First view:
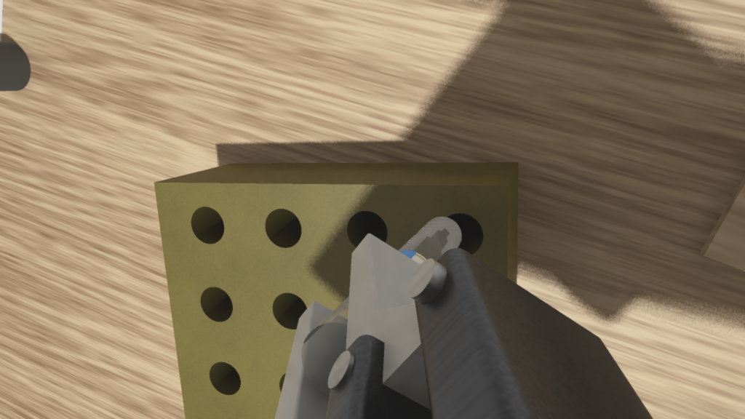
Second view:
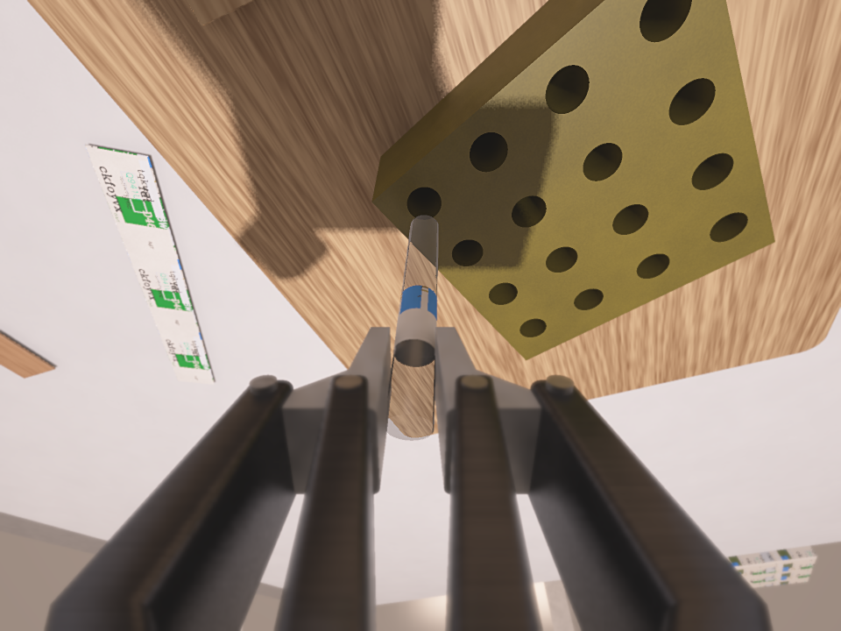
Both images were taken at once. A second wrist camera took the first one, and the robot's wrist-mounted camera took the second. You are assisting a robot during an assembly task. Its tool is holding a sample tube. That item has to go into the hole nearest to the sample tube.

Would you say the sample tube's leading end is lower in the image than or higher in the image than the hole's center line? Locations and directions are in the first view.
Higher

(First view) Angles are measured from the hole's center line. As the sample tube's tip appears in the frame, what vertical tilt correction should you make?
Tip tilted up

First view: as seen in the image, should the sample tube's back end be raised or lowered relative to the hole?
it should be lowered.
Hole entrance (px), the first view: (460, 235)
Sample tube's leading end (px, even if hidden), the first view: (442, 235)
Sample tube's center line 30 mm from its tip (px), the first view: (422, 259)
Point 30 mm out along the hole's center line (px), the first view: (442, 264)
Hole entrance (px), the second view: (424, 203)
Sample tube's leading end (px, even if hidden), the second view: (424, 226)
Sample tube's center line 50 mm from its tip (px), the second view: (418, 309)
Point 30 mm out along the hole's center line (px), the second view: (425, 241)
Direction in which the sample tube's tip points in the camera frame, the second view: [0.06, -0.70, 0.72]
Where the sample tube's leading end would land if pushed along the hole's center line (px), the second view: (424, 214)
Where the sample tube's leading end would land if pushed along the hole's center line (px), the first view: (449, 226)

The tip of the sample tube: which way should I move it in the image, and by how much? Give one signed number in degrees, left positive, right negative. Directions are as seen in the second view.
3°
